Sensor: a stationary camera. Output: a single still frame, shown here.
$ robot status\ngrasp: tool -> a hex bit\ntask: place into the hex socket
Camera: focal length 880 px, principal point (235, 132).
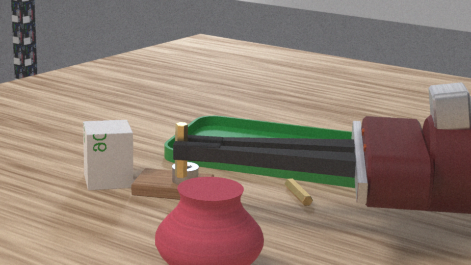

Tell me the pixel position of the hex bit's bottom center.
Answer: (180, 176)
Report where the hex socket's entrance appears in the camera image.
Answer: (185, 166)
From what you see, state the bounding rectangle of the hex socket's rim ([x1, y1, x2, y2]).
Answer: [179, 164, 191, 168]
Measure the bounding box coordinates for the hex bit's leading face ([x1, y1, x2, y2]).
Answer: [175, 174, 186, 178]
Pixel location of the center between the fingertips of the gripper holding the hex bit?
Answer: (175, 146)
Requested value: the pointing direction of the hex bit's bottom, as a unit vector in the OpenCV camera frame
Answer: [-0.03, 0.95, 0.30]
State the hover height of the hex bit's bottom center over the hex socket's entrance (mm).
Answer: 9 mm
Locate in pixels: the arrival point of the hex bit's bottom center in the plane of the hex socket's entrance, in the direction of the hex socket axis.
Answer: (180, 188)
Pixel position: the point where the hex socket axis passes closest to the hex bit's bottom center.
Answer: (185, 155)
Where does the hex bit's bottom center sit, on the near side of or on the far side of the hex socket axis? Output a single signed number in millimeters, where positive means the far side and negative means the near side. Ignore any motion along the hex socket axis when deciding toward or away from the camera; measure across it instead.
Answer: -44
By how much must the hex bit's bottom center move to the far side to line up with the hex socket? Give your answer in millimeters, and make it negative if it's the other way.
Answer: 44
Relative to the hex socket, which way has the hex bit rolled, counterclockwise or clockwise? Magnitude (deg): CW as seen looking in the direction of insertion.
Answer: Can't tell exactly from this view: probably between 20.0 degrees clockwise and 18.0 degrees counterclockwise. I'd look again from closer, or from another side.
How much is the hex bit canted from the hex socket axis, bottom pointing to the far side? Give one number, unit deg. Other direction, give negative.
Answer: 0.0
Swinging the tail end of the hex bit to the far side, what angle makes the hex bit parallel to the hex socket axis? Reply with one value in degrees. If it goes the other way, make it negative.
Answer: 0.0
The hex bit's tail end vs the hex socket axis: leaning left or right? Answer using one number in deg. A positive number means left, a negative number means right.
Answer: 0.0
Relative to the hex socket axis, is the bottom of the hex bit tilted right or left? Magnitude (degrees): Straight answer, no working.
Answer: 0.0 degrees
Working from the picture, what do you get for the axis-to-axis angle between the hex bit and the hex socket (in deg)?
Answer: 0.0 degrees
